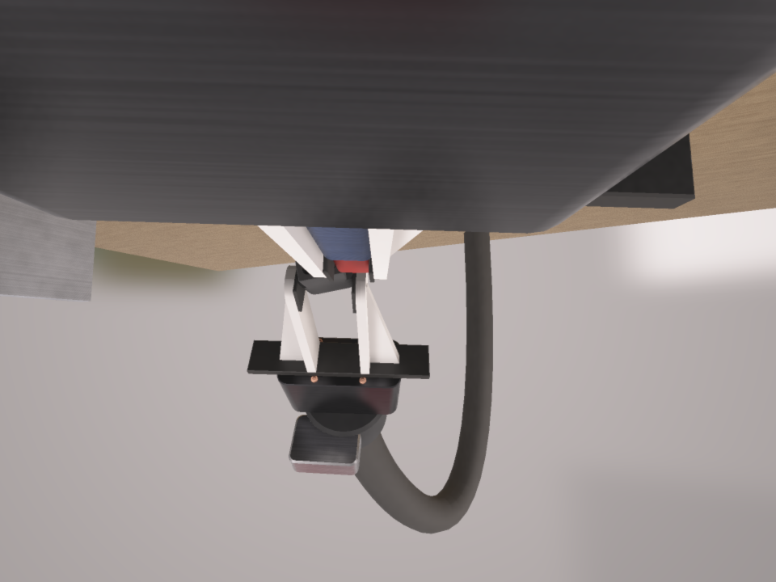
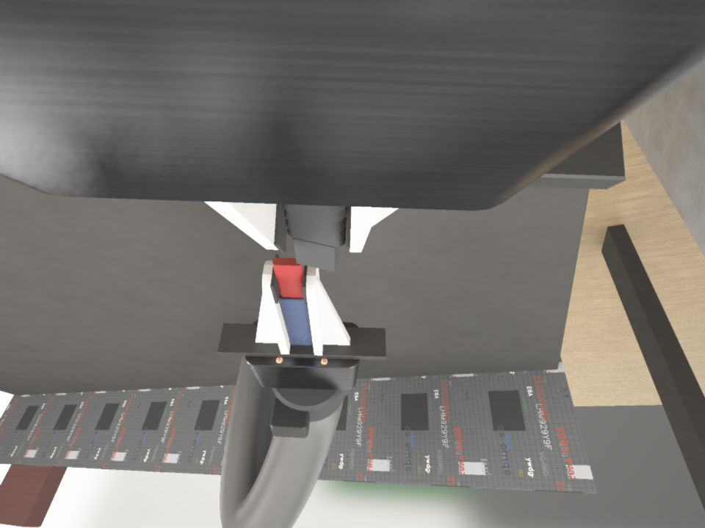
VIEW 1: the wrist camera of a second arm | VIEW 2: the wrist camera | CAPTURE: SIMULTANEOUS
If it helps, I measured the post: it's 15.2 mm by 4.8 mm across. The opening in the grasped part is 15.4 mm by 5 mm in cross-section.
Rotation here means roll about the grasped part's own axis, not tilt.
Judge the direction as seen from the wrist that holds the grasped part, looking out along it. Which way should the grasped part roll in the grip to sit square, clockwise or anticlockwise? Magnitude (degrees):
anticlockwise, 13 degrees

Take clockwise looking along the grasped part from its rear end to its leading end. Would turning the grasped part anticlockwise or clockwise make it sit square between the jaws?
anticlockwise

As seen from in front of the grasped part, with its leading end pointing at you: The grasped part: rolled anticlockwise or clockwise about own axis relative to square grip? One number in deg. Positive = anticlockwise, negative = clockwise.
13

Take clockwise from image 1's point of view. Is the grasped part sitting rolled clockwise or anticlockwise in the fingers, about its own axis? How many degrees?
anticlockwise, 13 degrees
